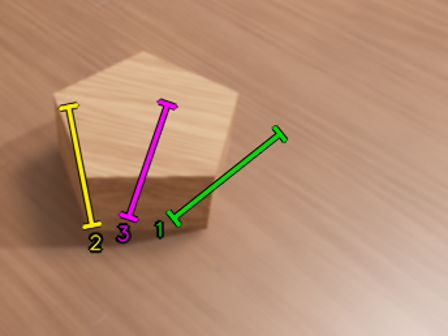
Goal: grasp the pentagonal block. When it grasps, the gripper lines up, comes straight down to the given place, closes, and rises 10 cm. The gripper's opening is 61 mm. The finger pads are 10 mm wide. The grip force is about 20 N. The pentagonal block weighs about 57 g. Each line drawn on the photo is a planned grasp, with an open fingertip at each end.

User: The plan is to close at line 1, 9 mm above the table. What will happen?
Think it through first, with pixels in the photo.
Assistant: Open fingertips: [173, 218] and [279, 133]
Way in: a finger hits the pentagonal block at [163, 171].
Answer: A finger hits the pentagonal block on the way in.
